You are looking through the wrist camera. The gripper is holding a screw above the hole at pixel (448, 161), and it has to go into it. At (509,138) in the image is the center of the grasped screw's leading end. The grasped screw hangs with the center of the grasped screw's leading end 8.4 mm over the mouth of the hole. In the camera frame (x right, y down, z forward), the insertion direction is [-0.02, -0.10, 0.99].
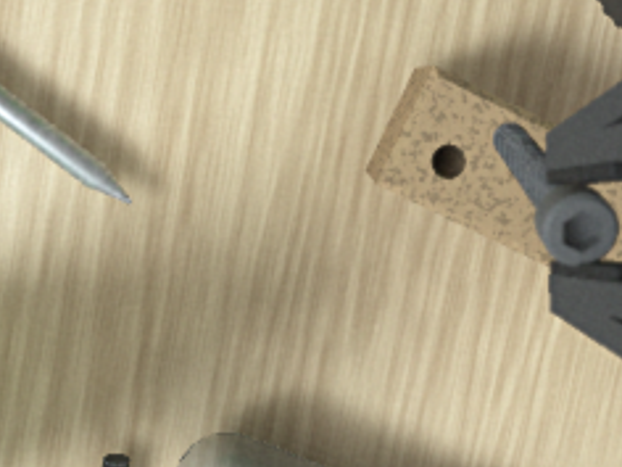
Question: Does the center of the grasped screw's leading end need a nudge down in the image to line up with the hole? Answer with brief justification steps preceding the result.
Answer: Tip at (509,138), hole at (448,161)
Gap along the axis ≈ 8.4 mm
Pushed straight in, it lands at (496,135)
Its miss has a component of 26.8 px up in the image
Scale that way ≈ 6.72 px/mm
Offset = 26.8 / 6.72 = 4.0 mm
Answer: yes

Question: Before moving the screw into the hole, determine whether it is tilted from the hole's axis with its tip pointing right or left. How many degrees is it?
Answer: 1 degree right

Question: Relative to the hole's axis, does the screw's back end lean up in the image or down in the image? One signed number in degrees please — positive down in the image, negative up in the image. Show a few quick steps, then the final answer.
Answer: Tip at (509,138)
30 mm back along its center line: (562,207)
If it were straight, that would be at (572,155)
The difference has a component of 52.4 px down in the image
At about 9.25 px/mm, that's 52.4 / 9.25 = 5.7 mm
Its back end leans asin(5.7 / 30) = 11° that way, so its tip points up in the image
Answer: 11

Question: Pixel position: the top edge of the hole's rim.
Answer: (449,144)

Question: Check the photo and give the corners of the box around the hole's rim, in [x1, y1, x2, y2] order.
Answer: [431, 144, 466, 179]

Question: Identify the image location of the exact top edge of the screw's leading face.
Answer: (510,121)

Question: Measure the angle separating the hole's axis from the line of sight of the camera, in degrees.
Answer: 10

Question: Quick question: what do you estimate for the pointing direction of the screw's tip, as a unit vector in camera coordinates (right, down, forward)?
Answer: [0.00, -0.29, 0.96]

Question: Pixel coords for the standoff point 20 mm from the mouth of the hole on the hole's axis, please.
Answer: (473,175)

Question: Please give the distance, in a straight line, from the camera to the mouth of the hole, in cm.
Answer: 13.8 cm

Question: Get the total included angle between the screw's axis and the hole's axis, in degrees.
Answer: 11

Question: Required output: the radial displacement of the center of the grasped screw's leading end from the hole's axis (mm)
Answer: 8.1
